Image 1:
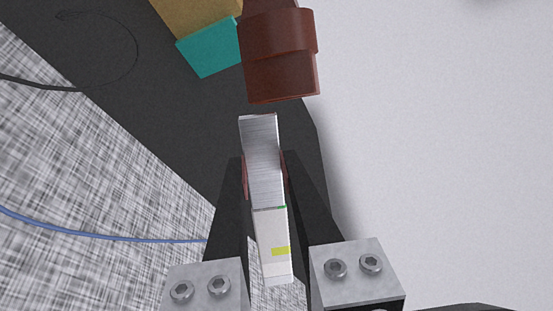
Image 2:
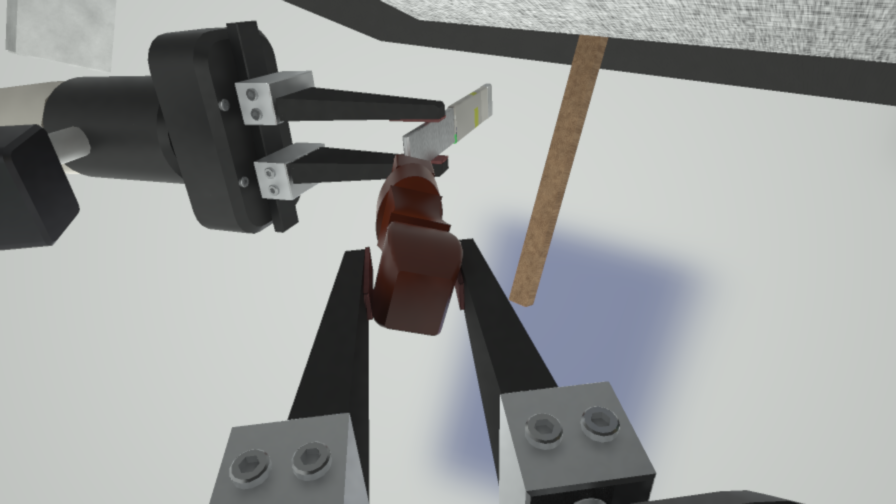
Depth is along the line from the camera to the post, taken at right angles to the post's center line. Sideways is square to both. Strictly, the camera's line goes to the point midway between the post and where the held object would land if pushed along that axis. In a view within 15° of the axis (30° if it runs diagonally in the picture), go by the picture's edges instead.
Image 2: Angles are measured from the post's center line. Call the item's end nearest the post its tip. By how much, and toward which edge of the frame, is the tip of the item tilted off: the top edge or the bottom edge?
14° toward the top edge

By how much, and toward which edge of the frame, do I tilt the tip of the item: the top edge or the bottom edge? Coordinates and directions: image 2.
14° toward the bottom edge

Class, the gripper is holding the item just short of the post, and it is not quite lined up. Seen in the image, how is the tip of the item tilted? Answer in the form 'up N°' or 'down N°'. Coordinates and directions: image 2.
up 14°

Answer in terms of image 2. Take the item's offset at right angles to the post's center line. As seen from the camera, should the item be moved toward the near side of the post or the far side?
near

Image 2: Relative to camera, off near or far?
Far

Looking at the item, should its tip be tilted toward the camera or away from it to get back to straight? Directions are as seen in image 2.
toward

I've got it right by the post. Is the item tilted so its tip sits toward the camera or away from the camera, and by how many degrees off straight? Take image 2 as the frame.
Tip away from the camera, 23°

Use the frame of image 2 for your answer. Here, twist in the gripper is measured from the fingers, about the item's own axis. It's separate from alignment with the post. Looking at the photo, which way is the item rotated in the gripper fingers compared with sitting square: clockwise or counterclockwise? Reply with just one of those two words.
clockwise

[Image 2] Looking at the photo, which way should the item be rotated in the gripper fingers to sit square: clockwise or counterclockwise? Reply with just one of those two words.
counterclockwise

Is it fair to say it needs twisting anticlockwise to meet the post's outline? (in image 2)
Yes

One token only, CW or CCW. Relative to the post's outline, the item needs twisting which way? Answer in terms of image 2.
CCW

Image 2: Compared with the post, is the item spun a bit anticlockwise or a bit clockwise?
clockwise

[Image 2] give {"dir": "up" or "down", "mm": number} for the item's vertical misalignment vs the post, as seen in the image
{"dir": "down", "mm": 9.9}

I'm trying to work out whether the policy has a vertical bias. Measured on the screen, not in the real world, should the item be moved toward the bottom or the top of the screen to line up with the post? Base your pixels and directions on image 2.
Top

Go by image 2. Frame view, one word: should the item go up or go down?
up
